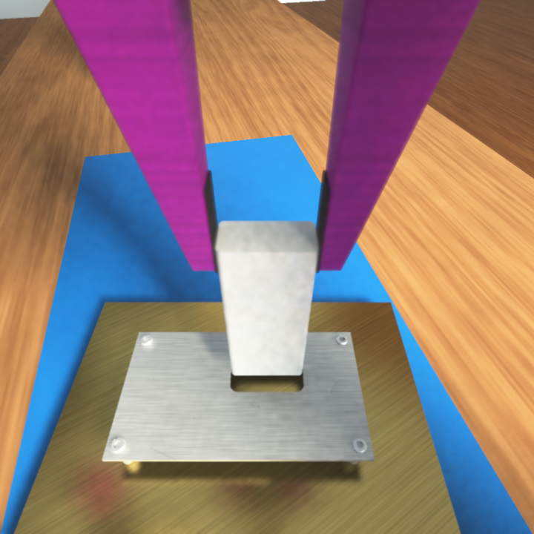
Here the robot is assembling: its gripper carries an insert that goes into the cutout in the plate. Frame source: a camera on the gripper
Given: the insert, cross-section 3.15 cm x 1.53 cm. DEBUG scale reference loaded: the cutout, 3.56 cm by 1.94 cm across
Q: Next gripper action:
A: It's lined up and straight, so slide it straight in.
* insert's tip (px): (266, 360)
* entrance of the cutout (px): (266, 373)
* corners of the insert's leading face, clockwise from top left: (233, 345), (300, 345), (302, 375), (231, 375)
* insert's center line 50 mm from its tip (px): (266, 288)
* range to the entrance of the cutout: 18.9 cm
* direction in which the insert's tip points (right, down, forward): [0.00, 0.70, 0.71]

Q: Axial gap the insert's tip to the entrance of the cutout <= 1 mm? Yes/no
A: no
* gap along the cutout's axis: 14.7 mm
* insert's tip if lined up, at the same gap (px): (266, 357)
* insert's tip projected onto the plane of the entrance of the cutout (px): (266, 375)
